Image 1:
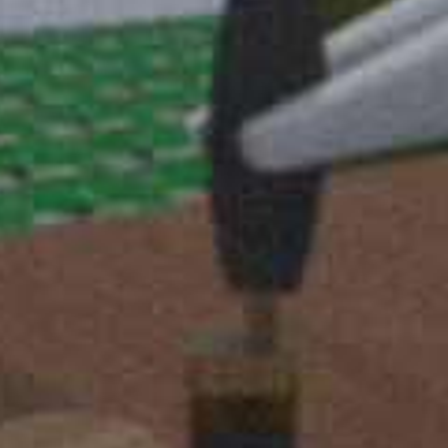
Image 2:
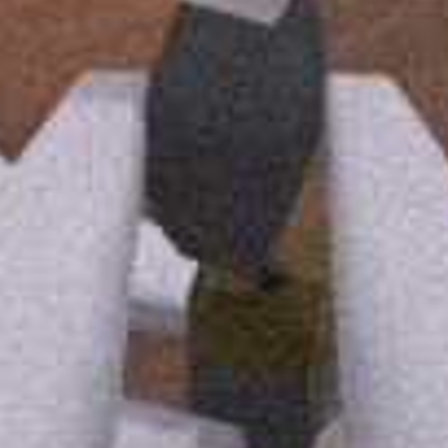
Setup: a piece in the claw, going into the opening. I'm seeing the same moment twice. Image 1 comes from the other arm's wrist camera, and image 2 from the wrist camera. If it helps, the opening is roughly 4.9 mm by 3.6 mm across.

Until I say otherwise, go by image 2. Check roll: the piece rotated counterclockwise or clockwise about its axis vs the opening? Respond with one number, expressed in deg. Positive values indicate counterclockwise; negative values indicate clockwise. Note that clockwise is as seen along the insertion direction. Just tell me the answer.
-3
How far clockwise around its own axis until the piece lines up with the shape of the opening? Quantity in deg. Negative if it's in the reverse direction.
-3
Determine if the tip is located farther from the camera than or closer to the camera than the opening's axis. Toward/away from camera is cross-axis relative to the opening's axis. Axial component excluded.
closer
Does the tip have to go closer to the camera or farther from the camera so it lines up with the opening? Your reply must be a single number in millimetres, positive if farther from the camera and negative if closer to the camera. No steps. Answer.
+1.1
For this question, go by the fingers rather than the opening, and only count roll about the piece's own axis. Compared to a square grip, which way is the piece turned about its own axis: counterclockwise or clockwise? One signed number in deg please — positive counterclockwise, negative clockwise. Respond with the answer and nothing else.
-20
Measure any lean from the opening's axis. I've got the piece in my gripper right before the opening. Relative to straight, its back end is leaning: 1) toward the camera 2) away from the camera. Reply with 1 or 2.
1
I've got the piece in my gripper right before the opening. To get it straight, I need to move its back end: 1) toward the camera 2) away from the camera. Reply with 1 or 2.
2
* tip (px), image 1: [261, 345]
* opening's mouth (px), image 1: [242, 342]
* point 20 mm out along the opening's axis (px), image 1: [242, 144]
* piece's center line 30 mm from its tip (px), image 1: [271, 42]
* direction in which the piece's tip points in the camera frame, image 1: [-0.03, 1.00, 0.04]
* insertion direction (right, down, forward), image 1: [0.00, 1.00, 0.05]
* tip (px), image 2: [232, 279]
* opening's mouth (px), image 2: [264, 271]
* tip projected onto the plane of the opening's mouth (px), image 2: [232, 280]
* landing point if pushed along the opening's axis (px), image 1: [261, 347]
